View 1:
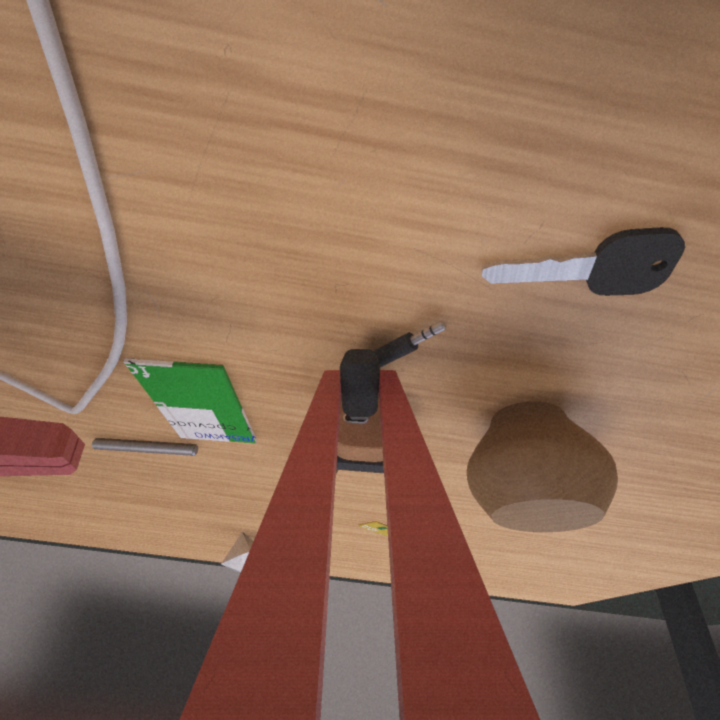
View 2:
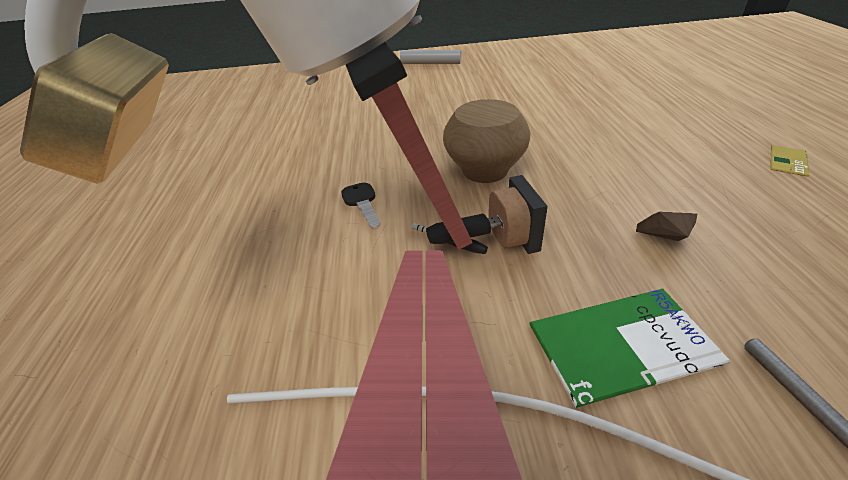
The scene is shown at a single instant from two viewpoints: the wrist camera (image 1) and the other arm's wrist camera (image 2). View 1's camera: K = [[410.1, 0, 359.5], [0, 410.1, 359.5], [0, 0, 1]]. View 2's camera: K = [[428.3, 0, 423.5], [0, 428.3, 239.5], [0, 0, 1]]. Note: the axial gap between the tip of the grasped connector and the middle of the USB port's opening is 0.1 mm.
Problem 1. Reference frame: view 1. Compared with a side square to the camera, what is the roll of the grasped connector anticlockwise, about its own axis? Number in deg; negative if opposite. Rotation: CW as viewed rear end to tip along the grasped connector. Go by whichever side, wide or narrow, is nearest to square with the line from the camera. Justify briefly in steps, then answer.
Across its tip, its midline runs from [350, 417] to [369, 417]
Square to the camera, that would run from [350, 417] to [369, 417]
So it's rolled about 0°
So: 0

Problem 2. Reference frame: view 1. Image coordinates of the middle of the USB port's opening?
[355, 418]

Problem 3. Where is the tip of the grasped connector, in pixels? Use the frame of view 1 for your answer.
[360, 417]

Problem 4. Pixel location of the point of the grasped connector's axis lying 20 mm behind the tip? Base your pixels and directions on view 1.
[360, 390]

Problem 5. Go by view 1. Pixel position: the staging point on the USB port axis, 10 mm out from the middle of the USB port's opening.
[355, 405]

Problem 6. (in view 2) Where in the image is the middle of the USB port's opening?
[500, 221]

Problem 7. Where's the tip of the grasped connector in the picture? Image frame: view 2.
[498, 220]

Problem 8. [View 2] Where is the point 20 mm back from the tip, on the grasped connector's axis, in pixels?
[464, 228]

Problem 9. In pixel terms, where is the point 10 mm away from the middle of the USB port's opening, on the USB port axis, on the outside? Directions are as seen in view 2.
[483, 225]

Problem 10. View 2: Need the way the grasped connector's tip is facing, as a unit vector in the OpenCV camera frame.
[0.97, -0.21, 0.14]

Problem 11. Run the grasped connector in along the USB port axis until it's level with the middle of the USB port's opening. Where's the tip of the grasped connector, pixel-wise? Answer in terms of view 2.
[498, 220]

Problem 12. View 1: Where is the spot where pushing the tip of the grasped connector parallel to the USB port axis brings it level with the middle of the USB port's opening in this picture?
[360, 417]
